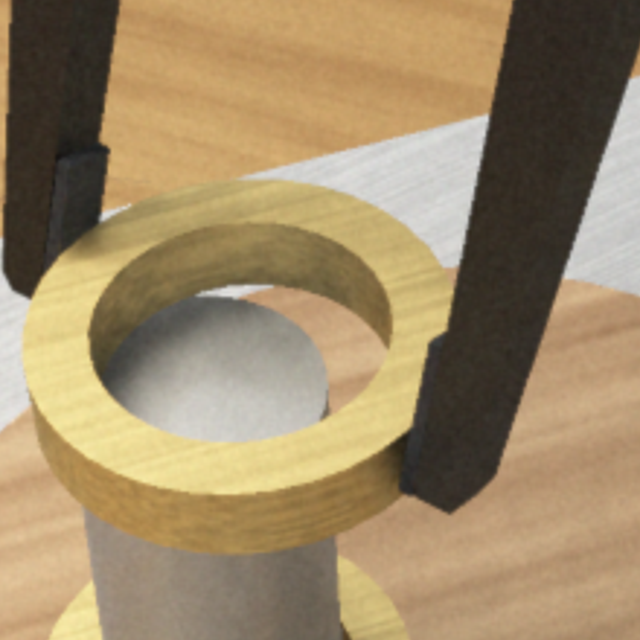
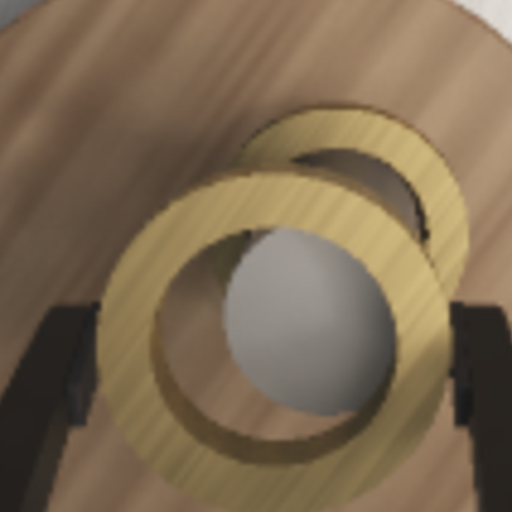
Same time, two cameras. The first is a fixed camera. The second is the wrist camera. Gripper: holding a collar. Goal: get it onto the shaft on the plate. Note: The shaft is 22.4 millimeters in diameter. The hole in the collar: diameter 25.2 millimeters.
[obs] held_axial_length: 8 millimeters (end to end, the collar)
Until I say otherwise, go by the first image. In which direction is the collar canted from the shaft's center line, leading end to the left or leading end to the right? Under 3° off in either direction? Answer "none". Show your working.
Leading end at [247, 391]
10 mm back along its center line: [238, 308]
If it were straight, that would be at [240, 308]
The difference has a component of 2.0 px to the left
At about 12.26 px/mm, that's 2.0 / 12.26 = 0.2 mm
Its back end leans asin(0.2 / 10) = 1° that way, so its leading end points to the right
Final answer: none

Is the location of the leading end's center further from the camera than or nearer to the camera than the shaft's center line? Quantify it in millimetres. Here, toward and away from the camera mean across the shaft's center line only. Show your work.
The first image: leading end at [247, 391], shaft at [197, 388]
The second image: leading end at [278, 327], shaft at [327, 316]
Let g be the gap along the axis, d the offset away from the first image's camera, and s the offset to the right in the first image
s ≈ 4.2 mm
In the first image it looks -0.7 mm out along the axis: 0.68 g + 0.73 d - 0.01 s = -0.7
In the second image it looks -5.0 mm across the axis (right is positive): 0.75 d - 0.66 s = -5.0
Solving: g = 2.2 mm, d = -3.0 mm
Final answer: nearer, 3.0 mm

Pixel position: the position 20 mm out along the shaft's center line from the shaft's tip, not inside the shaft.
[180, 219]

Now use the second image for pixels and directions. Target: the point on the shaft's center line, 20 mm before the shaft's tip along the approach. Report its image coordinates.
[319, 375]

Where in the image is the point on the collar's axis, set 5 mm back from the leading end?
[276, 340]

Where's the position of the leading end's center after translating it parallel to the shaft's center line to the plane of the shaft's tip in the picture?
[280, 321]

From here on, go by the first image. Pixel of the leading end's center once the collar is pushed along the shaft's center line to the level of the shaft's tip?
[248, 409]

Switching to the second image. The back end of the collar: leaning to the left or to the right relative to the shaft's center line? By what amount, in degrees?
right, 1°

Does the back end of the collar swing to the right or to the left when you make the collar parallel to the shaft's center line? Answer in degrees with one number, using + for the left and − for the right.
1
